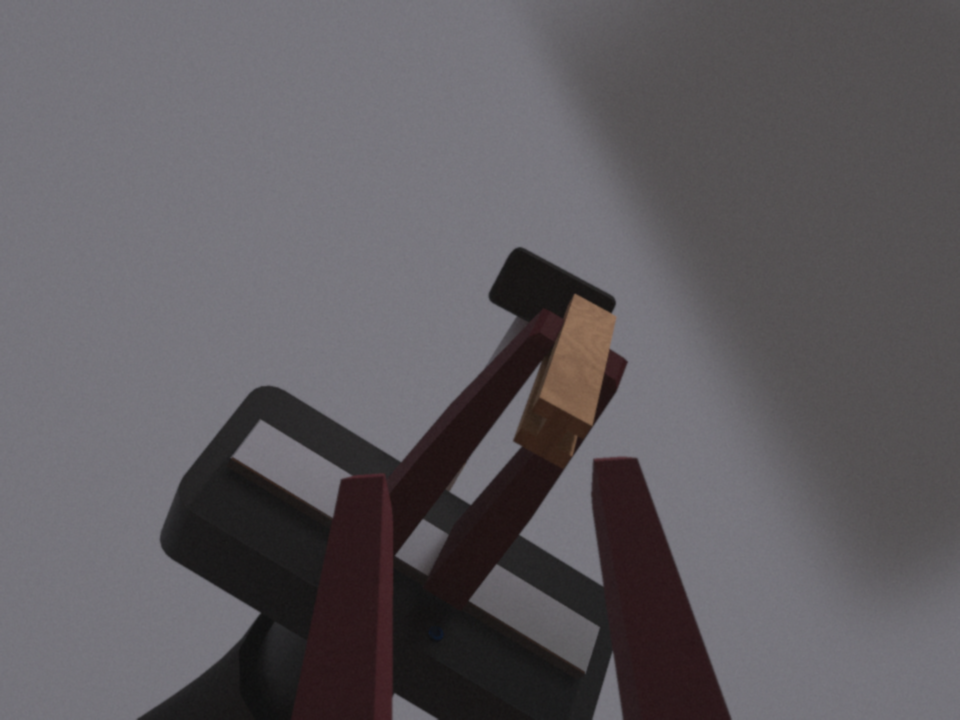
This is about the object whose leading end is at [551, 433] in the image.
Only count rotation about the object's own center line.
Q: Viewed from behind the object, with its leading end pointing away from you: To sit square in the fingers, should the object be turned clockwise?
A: no

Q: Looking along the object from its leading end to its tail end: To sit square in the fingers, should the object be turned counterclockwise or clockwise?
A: clockwise
